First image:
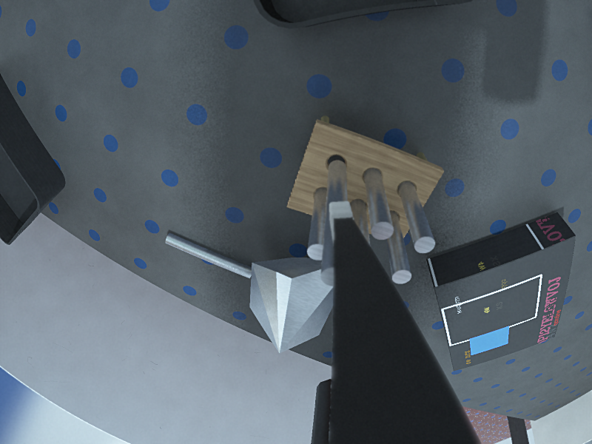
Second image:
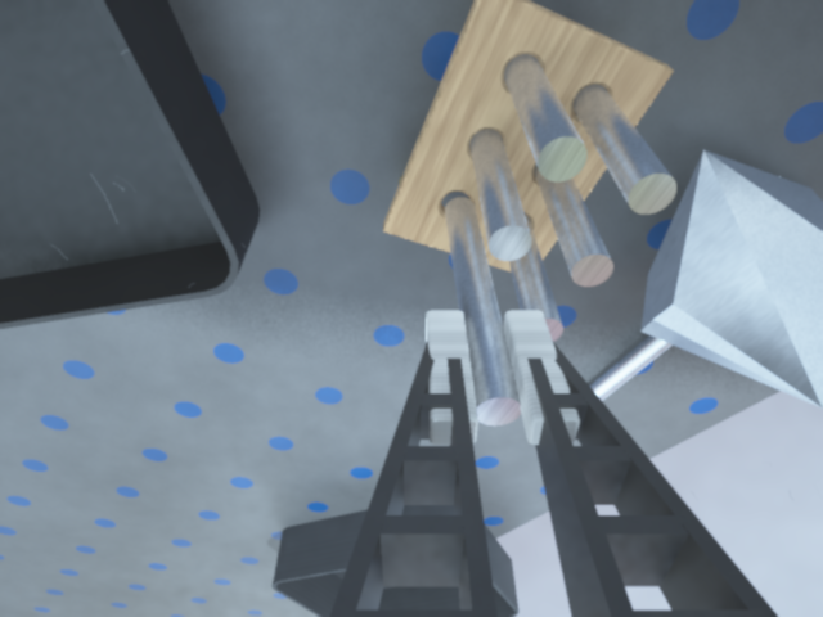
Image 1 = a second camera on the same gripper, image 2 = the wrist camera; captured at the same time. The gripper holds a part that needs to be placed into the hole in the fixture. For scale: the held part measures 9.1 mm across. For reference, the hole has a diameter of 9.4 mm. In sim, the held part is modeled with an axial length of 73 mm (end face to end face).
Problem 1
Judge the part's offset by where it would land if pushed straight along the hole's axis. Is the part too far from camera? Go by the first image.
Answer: Yes
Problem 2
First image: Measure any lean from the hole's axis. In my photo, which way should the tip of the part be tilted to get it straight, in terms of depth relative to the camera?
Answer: Away from the camera
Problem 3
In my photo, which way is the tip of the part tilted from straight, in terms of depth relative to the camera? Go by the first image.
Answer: Toward the camera
